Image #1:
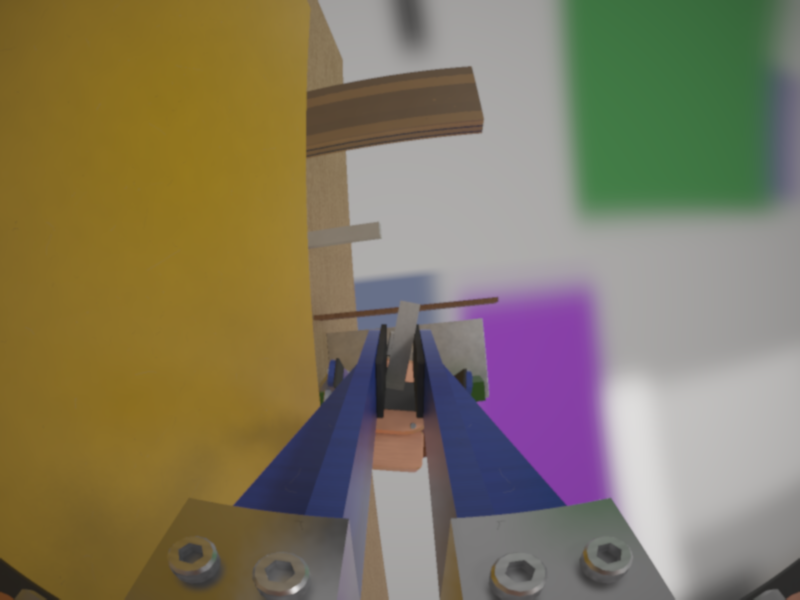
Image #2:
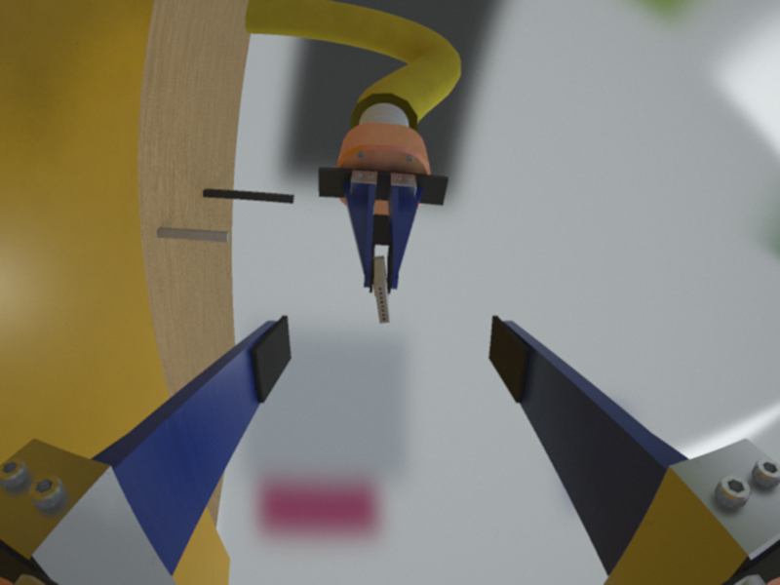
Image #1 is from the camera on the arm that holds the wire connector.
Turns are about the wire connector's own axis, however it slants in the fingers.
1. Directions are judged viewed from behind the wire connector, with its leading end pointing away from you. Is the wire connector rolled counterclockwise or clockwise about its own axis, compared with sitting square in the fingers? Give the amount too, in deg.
Clockwise, 11°
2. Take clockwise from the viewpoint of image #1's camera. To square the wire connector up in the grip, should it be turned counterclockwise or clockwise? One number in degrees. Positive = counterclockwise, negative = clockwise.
11
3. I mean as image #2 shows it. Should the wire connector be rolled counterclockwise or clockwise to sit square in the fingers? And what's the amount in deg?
Clockwise, 11°
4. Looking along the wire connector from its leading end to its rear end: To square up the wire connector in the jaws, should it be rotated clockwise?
Yes
